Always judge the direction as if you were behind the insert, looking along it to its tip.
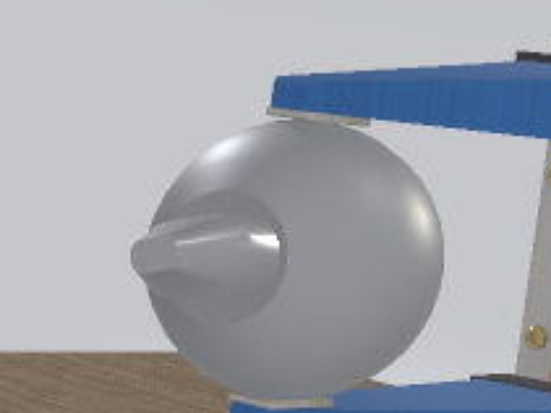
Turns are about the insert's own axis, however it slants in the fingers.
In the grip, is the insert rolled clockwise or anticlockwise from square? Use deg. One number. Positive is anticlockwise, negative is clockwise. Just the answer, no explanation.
-15
